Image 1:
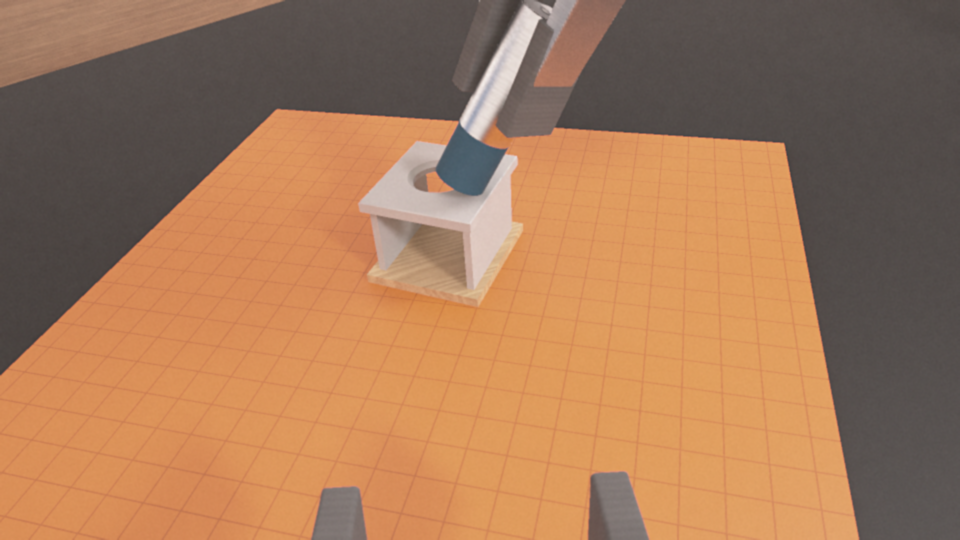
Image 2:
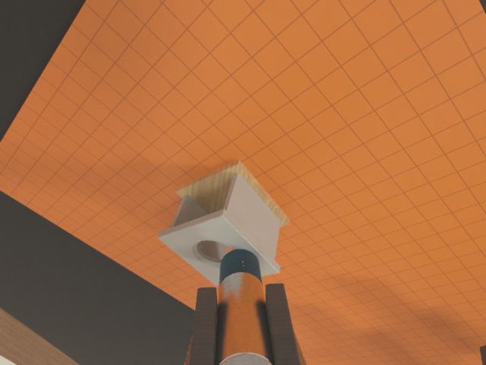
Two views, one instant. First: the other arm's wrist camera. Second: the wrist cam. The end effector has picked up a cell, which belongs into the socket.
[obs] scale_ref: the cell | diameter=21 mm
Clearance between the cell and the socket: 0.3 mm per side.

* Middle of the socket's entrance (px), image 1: [438, 175]
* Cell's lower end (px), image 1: [459, 179]
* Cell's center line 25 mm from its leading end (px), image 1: [488, 125]
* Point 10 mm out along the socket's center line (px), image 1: [436, 153]
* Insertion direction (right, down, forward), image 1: [0.05, 0.78, 0.62]
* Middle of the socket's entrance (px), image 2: [214, 254]
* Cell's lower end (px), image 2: [239, 266]
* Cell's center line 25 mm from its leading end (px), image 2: [241, 295]
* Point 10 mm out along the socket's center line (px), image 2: [209, 270]
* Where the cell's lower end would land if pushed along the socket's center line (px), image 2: [241, 258]
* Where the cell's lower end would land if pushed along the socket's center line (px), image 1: [460, 190]
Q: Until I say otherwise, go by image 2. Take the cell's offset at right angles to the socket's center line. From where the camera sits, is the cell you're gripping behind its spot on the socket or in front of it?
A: In front
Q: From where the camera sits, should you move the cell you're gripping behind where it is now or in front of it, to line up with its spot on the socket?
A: Behind
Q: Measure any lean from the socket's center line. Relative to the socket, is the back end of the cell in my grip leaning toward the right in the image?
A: Yes
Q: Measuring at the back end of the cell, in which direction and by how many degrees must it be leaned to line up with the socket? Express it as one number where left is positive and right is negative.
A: +7°
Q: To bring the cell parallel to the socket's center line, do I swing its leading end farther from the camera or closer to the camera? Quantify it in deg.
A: 29 degrees closer
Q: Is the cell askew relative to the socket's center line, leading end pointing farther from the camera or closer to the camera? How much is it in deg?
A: 29 degrees farther
